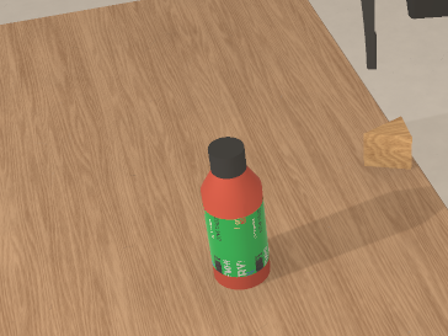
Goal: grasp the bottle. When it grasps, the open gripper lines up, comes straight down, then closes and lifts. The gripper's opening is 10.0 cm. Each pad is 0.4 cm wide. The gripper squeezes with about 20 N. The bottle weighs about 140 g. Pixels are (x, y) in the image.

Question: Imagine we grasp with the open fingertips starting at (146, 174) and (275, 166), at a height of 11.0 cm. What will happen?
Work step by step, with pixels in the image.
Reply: Way in: clear.
The fingers overlap it by 2.1 cm from their tips.
Width at the pads: 3.2 cm
Once gripped, the pads press on it head-on.
Weight: about 140 g
Center of mass: (235, 220), 0.0 cm horizontally from the middle of where it's gripped
The pads can hold that.
Answer: It's held firmly, and lifts cleanly.
